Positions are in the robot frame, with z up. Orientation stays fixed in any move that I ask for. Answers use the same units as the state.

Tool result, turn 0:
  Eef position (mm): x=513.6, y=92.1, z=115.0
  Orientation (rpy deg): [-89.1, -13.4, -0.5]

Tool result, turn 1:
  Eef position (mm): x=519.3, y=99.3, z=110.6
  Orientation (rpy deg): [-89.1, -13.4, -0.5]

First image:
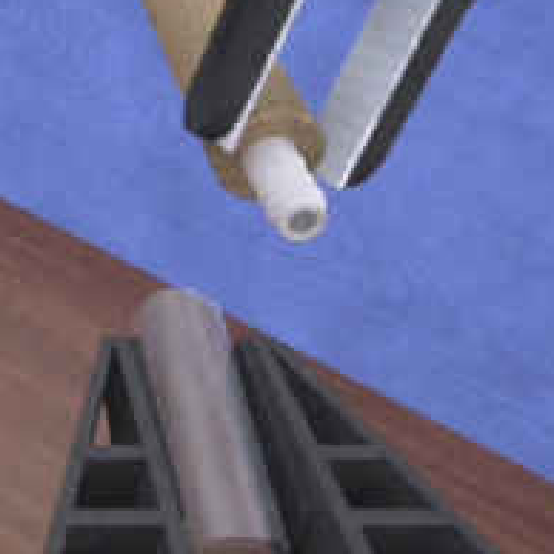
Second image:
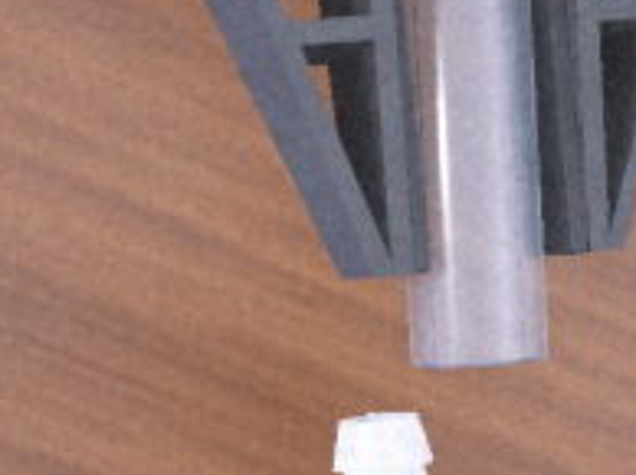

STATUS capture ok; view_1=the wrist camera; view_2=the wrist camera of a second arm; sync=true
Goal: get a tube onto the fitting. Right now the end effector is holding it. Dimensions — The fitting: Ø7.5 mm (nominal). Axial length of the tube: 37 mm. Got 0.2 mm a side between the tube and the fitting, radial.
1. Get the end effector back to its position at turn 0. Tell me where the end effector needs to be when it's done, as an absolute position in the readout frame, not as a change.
x=513.6, y=92.1, z=115.0
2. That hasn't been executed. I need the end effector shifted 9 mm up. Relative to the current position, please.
x=0.0, y=0.0, z=9.0
